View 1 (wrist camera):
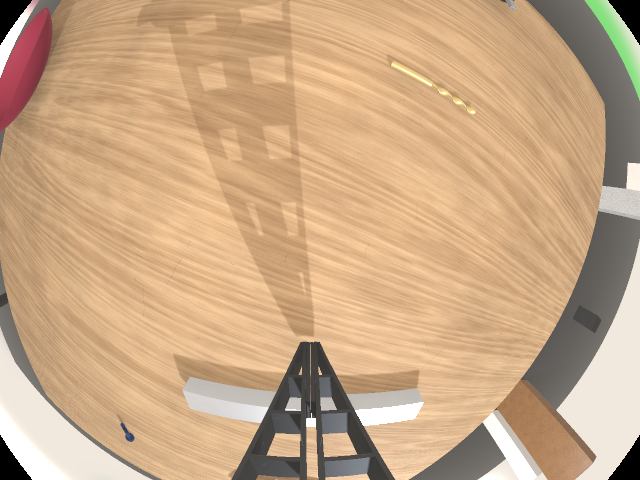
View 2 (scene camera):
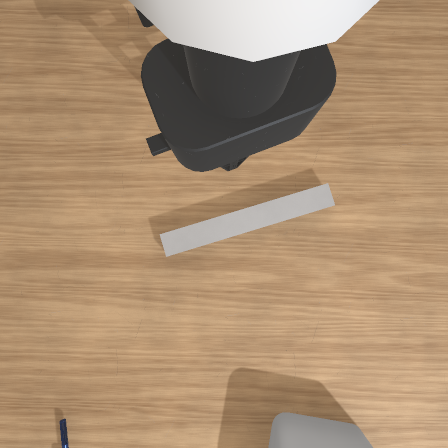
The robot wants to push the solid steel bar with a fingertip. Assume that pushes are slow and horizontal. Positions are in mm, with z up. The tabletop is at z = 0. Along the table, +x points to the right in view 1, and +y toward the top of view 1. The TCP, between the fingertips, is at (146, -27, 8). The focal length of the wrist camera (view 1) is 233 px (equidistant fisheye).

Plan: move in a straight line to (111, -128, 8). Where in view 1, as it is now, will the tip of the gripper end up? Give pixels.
(271, 435)

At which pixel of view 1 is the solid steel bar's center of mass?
(303, 410)

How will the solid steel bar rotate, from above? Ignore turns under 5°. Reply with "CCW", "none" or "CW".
CCW
